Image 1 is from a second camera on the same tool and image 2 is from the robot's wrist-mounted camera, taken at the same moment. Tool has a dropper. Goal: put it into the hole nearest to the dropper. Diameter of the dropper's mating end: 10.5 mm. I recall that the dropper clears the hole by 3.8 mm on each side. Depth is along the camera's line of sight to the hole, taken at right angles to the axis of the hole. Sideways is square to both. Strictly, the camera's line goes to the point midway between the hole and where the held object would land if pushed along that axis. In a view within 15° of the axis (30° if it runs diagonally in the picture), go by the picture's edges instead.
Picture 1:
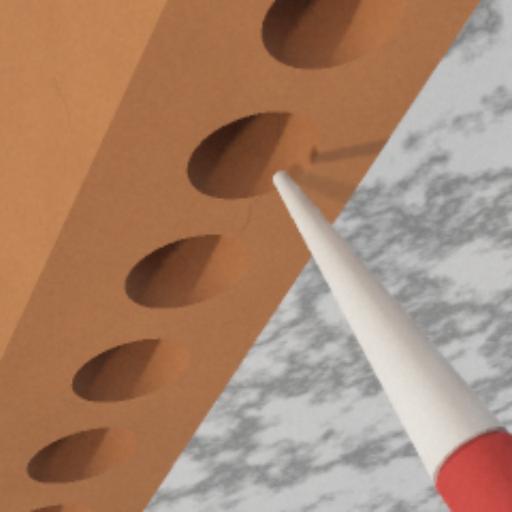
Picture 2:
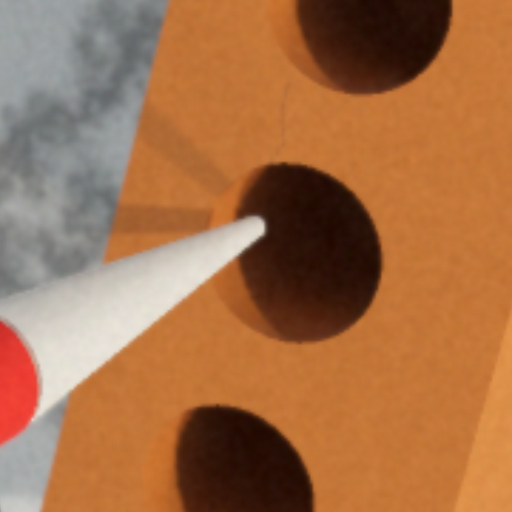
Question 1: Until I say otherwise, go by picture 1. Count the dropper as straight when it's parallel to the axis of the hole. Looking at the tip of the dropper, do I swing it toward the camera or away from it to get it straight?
Toward
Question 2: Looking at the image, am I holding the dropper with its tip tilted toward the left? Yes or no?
Yes
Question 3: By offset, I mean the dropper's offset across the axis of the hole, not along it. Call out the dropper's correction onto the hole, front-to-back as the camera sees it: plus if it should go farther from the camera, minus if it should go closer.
-3.6 mm
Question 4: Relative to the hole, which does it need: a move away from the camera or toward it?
toward
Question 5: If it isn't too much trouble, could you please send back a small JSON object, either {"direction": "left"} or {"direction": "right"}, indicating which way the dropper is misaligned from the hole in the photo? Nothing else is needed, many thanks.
{"direction": "right"}
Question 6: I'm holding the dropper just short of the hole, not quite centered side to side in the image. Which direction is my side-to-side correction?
Leftward.
